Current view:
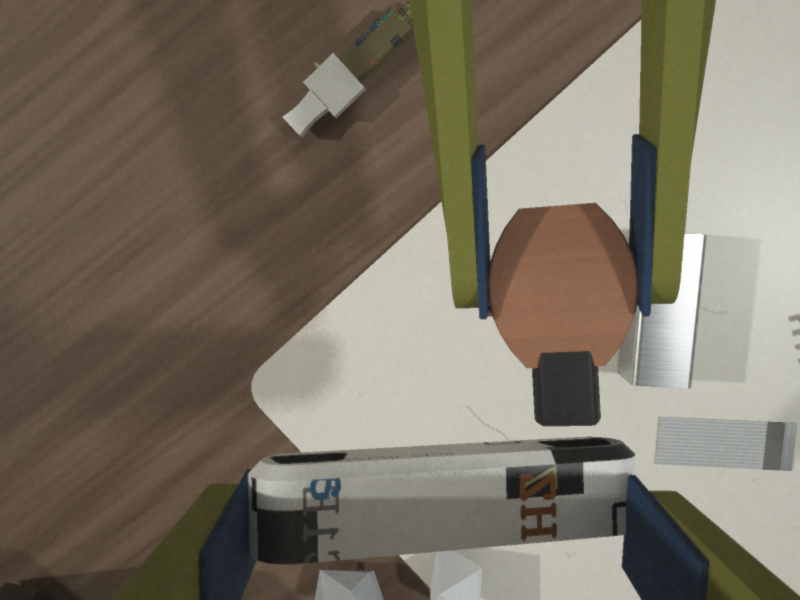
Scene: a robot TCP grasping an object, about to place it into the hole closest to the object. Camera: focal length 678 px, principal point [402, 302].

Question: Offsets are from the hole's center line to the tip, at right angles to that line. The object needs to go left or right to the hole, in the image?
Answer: Right
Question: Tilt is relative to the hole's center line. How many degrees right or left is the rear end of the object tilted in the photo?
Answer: 2° left.
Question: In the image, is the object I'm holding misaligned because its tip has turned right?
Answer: Yes
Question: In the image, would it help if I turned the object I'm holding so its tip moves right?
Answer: No
